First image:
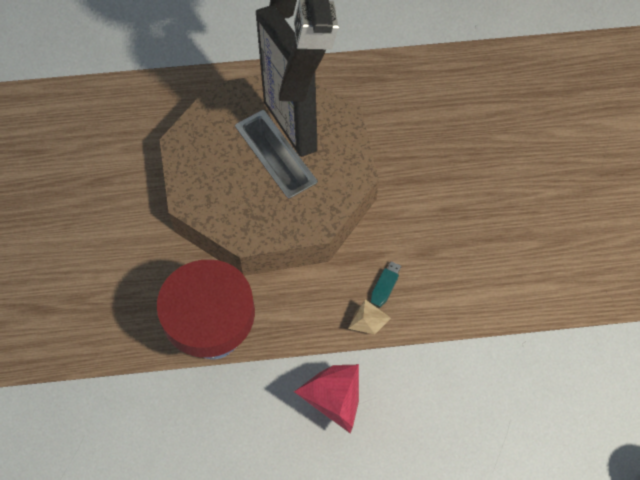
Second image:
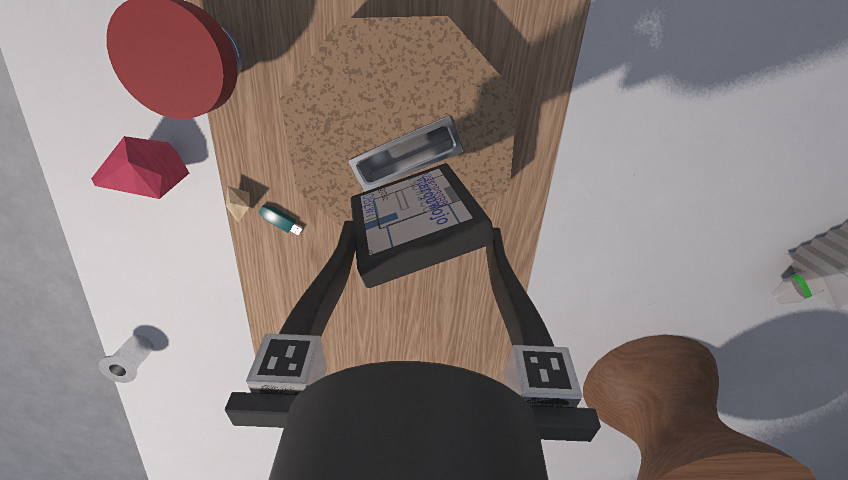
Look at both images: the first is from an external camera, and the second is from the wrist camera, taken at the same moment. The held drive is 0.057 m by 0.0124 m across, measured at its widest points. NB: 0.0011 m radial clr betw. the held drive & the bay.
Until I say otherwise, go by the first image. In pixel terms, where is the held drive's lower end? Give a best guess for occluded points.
(290, 126)

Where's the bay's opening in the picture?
(275, 152)

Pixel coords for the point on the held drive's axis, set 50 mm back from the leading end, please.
(286, 62)

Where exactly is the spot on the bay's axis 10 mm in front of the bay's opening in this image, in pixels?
(274, 143)

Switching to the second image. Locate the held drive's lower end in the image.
(402, 189)

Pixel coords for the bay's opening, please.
(405, 156)

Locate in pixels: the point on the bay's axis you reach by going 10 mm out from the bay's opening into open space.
(404, 161)

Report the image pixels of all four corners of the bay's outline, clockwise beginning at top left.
(356, 164), (446, 125), (455, 147), (367, 184)

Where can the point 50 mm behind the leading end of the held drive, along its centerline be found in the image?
(418, 230)

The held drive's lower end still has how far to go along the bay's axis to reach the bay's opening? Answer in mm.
28 mm

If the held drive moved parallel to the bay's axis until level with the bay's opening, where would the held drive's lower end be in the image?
(405, 172)

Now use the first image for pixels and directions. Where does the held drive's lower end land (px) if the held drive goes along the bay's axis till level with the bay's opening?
(291, 150)

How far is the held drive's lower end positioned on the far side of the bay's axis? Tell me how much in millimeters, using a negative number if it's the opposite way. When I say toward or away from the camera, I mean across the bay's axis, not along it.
1

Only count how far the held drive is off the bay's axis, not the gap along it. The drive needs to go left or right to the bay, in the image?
Left

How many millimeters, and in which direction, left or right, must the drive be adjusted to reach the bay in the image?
10 mm, left

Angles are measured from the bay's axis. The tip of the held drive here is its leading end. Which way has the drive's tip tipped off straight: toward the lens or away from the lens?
Toward the lens, by 12°.

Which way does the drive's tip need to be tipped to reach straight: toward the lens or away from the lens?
Away from the lens, by 12°.

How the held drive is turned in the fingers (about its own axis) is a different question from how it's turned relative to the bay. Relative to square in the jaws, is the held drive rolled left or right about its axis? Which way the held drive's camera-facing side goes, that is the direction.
right

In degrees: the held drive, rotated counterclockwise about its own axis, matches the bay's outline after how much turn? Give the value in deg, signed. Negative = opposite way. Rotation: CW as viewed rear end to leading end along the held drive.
7

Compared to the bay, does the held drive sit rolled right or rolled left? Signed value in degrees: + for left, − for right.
7
